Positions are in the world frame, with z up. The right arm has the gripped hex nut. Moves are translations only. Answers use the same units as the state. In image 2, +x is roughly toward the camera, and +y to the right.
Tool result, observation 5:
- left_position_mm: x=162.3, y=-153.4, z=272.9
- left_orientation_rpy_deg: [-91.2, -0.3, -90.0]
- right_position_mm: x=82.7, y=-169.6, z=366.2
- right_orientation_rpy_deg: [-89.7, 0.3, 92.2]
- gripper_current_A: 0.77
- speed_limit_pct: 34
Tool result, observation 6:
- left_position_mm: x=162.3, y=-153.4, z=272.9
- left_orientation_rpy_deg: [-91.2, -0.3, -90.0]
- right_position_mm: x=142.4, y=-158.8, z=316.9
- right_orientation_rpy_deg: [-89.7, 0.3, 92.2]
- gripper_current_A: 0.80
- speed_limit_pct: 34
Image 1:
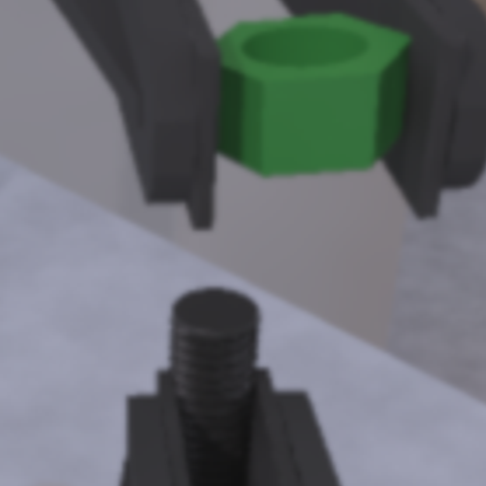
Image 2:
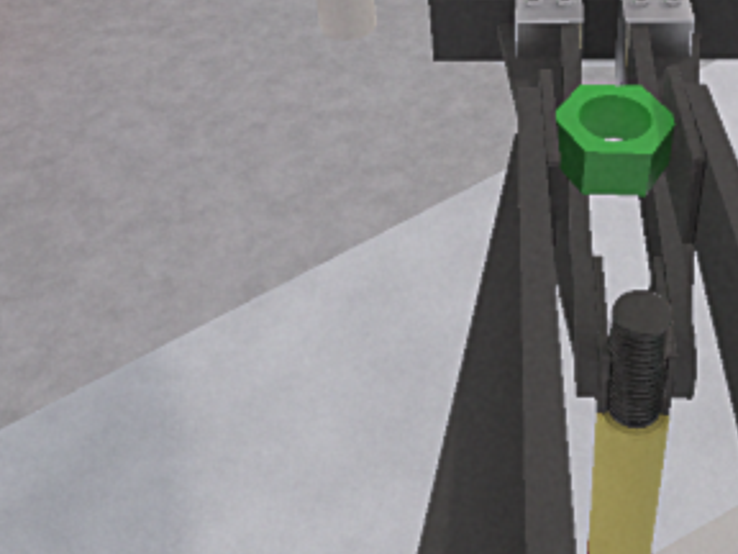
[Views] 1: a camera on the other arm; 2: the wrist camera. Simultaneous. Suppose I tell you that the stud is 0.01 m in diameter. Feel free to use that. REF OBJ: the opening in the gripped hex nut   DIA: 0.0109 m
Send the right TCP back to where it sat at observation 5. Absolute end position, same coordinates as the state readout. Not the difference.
x=82.7, y=-169.6, z=366.2
